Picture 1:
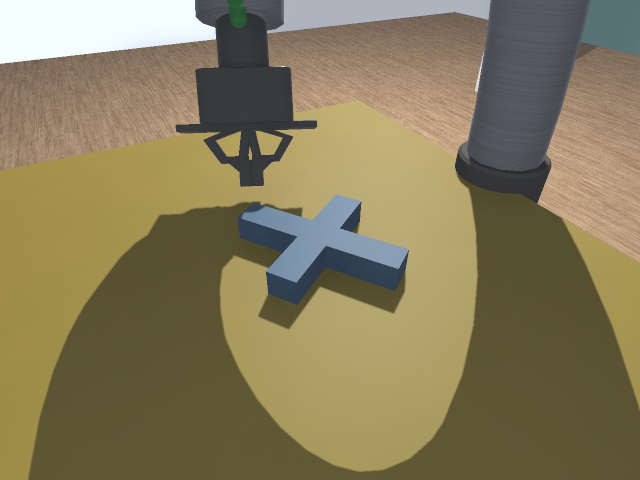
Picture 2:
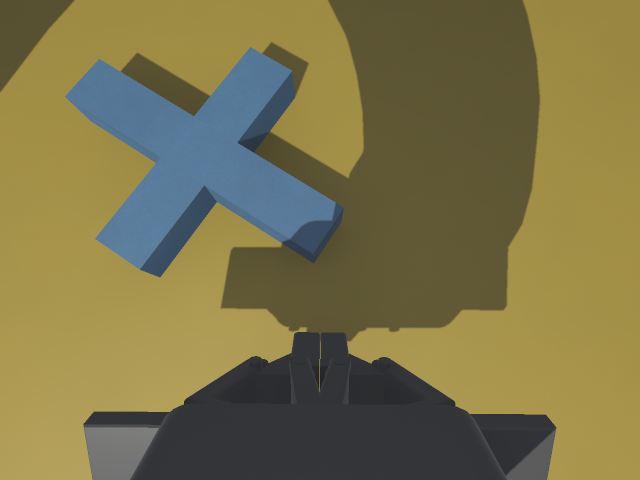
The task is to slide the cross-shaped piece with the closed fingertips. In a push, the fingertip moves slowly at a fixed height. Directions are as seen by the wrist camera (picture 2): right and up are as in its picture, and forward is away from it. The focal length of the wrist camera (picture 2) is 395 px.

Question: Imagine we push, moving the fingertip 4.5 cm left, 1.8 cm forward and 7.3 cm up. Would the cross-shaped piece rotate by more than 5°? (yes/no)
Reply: yes

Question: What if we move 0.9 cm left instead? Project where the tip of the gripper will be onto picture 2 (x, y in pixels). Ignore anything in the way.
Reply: (297, 350)

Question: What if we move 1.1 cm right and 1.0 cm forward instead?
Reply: (346, 343)

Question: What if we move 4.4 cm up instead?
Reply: (320, 240)
